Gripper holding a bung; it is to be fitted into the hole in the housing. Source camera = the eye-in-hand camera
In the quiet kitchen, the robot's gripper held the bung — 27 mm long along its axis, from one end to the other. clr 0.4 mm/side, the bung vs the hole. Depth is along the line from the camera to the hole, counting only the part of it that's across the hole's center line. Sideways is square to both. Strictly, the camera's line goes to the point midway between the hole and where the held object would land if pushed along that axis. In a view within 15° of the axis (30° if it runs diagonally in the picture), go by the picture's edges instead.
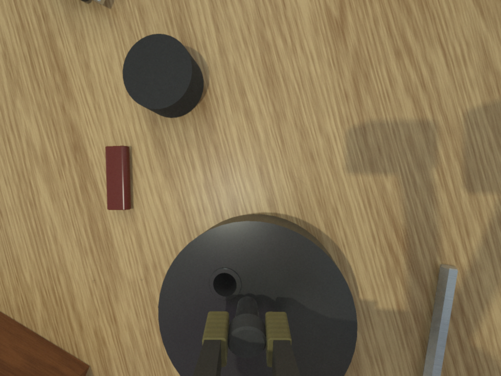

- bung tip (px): (247, 304)
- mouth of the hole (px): (224, 284)
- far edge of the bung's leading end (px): (243, 311)
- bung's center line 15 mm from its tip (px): (247, 324)
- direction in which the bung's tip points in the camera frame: [-0.01, -0.25, 0.97]
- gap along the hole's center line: 1.6 mm
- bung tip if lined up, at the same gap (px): (224, 285)
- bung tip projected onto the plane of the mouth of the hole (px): (247, 303)
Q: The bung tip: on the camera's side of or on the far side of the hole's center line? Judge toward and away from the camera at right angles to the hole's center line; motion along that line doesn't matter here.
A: far side
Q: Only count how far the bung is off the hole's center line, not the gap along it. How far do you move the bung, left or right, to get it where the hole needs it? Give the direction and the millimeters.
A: 17.0 mm left
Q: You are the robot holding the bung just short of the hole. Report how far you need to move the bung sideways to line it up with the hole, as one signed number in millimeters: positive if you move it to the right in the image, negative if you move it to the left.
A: -17.0 mm
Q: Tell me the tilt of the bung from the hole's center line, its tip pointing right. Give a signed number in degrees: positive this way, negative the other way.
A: -12
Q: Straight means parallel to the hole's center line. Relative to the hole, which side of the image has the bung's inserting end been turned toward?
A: Left
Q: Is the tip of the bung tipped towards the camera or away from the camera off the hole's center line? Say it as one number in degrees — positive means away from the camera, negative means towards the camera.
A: -9
